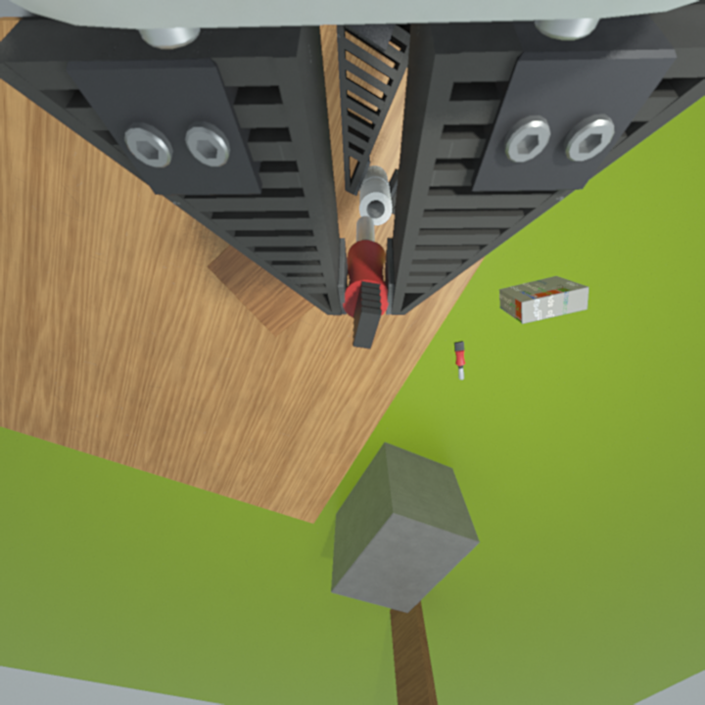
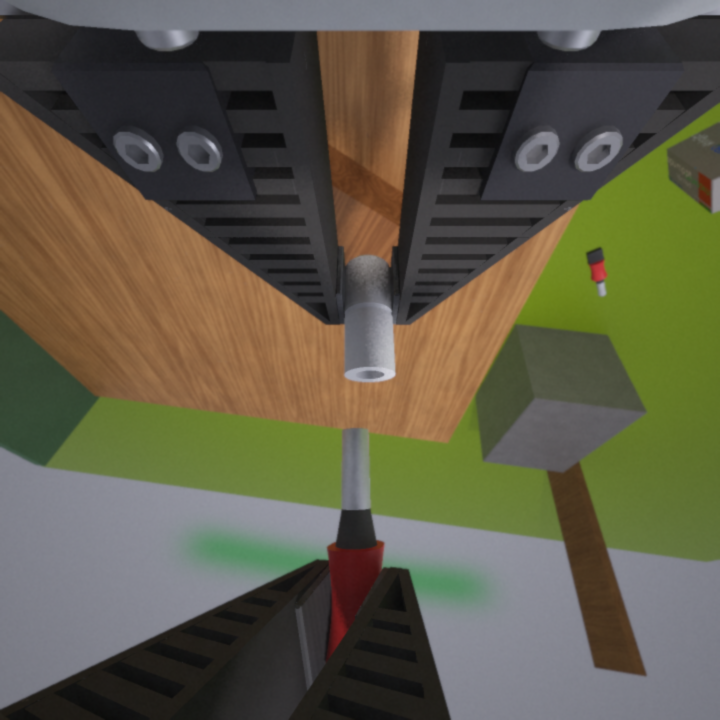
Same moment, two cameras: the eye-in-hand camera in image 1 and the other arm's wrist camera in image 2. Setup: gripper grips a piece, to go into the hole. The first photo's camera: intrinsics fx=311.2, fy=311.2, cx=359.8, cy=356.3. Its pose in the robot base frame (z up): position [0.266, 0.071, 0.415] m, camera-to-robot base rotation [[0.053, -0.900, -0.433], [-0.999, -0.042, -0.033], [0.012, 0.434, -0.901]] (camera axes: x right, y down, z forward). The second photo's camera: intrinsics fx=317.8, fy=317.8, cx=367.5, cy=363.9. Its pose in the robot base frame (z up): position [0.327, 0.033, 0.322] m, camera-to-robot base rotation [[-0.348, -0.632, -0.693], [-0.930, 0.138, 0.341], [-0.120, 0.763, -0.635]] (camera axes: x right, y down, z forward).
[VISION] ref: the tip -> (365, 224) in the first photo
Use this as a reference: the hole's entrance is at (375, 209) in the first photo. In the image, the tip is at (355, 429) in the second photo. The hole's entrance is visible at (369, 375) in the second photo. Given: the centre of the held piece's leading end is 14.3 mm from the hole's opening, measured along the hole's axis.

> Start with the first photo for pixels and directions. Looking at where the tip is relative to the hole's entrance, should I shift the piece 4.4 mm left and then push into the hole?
Not yet. That move goes the wrong way. Shift the piece 4.4 mm right. Then push it straight in.

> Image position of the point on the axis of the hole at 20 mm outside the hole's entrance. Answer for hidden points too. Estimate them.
(376, 231)

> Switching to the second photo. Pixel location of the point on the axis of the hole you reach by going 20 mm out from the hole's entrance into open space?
(371, 451)

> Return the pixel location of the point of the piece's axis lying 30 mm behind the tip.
(356, 562)

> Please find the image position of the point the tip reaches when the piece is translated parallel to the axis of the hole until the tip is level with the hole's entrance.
(354, 377)

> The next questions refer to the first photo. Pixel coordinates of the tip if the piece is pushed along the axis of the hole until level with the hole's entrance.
(365, 208)
